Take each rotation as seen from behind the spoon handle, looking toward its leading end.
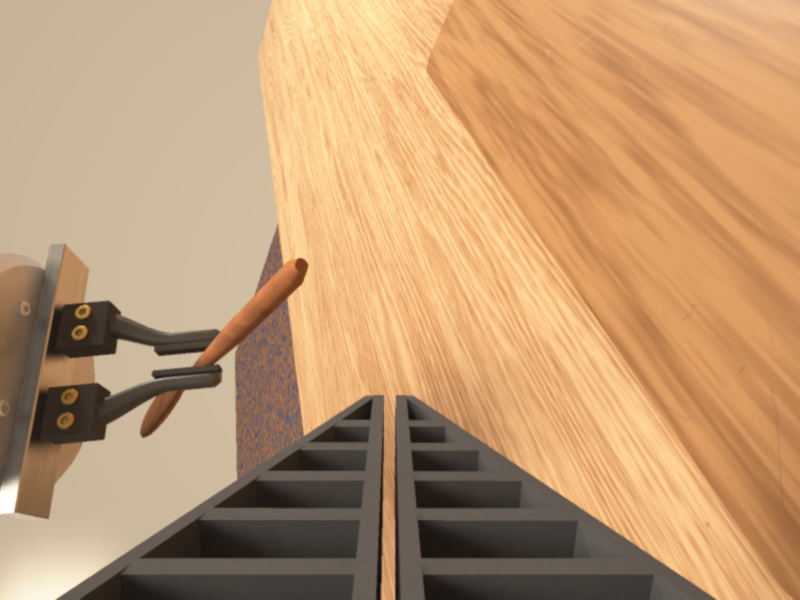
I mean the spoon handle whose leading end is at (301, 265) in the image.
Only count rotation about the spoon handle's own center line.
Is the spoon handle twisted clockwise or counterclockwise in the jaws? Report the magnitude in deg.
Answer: Counterclockwise, 20 degrees
